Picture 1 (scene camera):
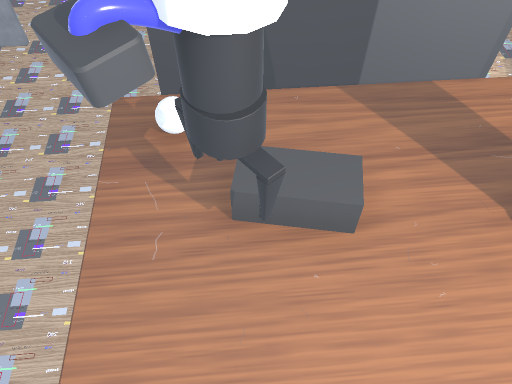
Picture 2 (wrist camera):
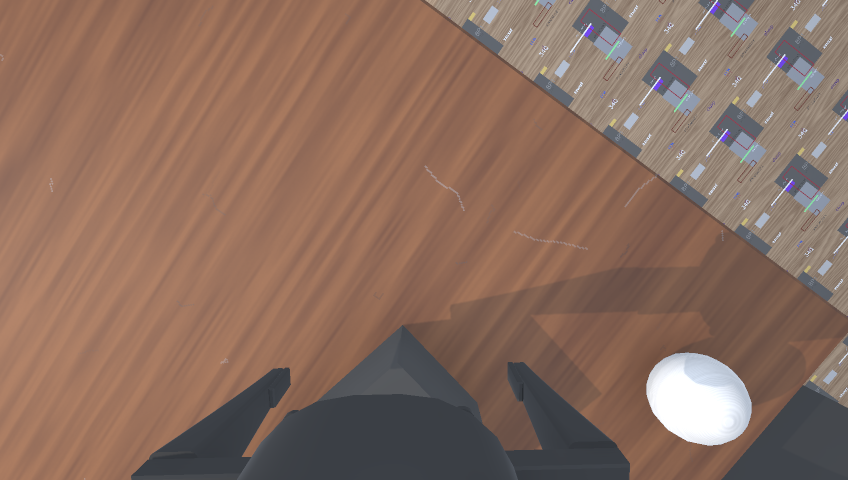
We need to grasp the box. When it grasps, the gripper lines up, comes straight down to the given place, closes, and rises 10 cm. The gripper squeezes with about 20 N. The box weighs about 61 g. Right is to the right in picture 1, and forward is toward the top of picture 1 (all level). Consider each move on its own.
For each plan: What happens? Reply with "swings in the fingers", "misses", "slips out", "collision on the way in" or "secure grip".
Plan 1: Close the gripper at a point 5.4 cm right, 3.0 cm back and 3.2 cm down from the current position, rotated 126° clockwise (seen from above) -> misses
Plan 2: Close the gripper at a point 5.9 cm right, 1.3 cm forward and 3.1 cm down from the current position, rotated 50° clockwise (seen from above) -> secure grip
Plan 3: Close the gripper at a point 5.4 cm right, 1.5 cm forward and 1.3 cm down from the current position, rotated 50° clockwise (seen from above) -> secure grip
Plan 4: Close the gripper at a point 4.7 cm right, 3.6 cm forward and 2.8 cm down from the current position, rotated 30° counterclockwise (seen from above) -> collision on the way in
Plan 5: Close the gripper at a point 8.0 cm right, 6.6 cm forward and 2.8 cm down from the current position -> collision on the way in
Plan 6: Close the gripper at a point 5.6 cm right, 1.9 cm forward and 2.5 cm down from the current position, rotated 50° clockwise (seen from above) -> secure grip
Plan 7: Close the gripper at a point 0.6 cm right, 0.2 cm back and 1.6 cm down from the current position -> slips out
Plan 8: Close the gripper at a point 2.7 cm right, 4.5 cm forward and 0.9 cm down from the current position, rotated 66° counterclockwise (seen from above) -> slips out
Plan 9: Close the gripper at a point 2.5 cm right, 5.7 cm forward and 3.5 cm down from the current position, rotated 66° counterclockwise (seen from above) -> slips out
